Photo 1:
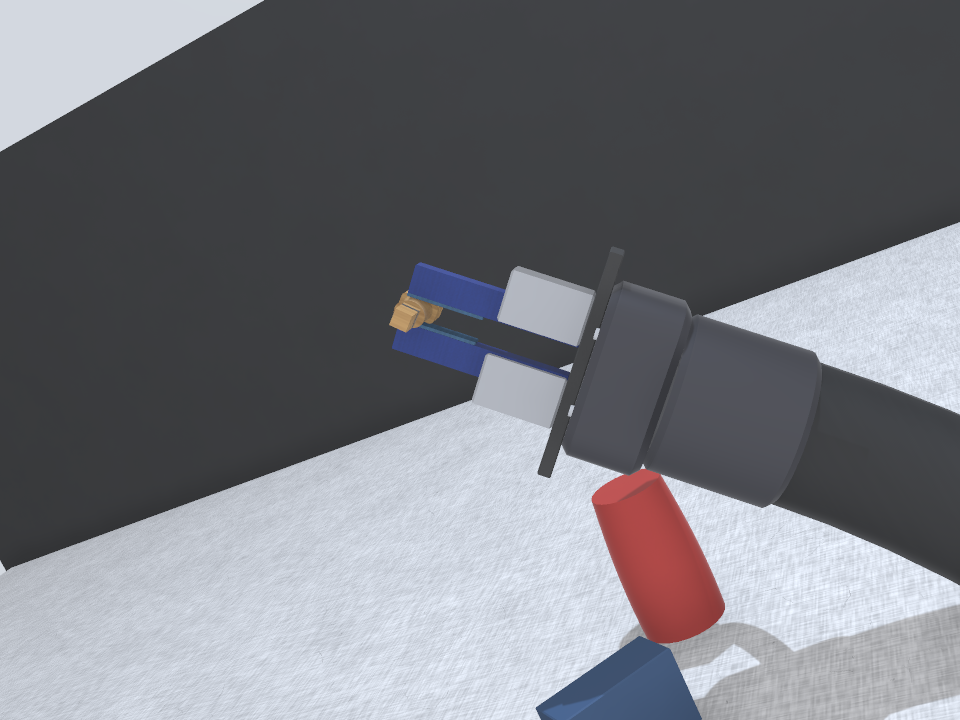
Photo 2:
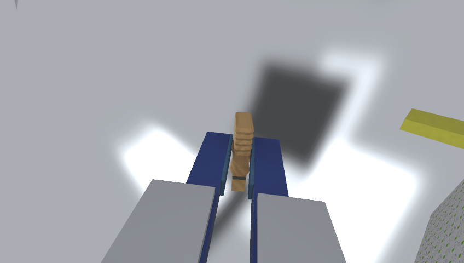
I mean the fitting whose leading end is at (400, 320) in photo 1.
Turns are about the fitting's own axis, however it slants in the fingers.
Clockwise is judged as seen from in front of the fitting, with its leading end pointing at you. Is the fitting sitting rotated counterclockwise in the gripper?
No
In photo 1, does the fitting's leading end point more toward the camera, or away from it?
Toward
